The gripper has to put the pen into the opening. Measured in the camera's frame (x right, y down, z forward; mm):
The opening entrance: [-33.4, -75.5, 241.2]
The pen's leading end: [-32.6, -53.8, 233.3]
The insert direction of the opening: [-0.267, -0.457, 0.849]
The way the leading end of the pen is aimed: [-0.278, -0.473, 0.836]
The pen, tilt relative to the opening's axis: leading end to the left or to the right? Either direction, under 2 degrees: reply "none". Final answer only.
none
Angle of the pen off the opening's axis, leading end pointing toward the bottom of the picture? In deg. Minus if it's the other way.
-1
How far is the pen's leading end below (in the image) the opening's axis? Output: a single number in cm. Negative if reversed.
1.5
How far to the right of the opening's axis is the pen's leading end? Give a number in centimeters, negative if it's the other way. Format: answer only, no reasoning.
-0.4
